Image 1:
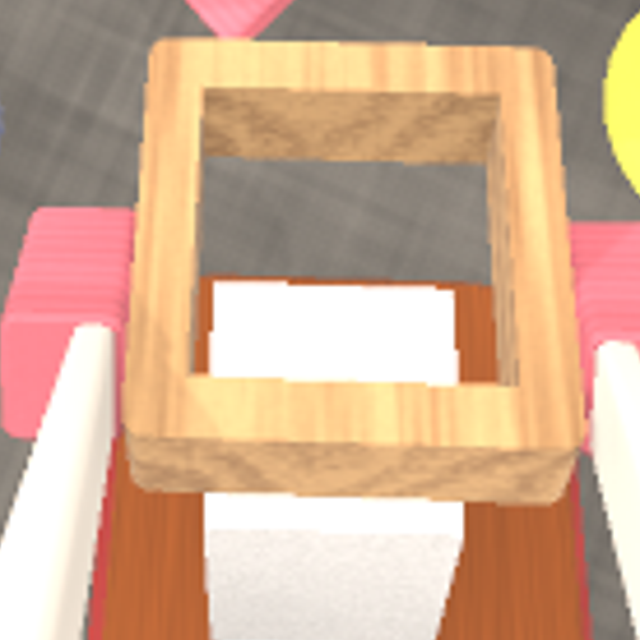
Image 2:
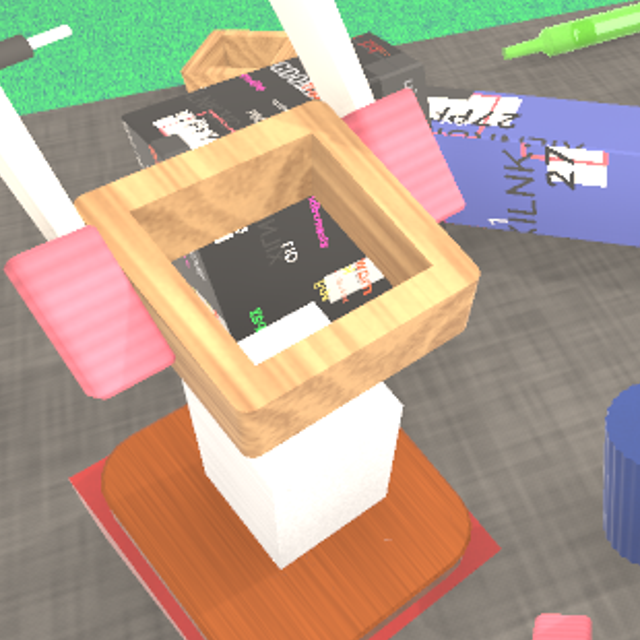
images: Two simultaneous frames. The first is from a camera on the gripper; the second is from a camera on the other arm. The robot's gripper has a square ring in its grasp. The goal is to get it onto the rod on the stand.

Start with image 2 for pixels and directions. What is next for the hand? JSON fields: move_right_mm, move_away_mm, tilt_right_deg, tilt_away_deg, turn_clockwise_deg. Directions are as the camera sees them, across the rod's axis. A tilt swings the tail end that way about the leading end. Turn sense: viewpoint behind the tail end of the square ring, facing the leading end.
{"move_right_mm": 0.4, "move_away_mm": -0.2, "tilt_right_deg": 0, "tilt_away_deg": 0, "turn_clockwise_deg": 0}
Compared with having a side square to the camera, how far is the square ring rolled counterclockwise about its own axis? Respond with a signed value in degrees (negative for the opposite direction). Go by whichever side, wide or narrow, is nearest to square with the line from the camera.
+32.7
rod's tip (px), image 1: [333, 402]
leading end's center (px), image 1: [345, 292]
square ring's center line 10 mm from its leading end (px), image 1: [350, 240]
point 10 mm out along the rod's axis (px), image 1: [337, 362]
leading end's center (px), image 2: [288, 297]
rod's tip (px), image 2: [294, 390]
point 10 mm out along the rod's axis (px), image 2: [293, 358]
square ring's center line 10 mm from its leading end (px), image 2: [286, 251]
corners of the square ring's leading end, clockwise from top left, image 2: [90, 264], [320, 160], [470, 327], [249, 464]
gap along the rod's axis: 25.9 mm
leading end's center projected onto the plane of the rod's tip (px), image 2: [292, 389]
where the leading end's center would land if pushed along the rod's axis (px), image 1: [335, 406]
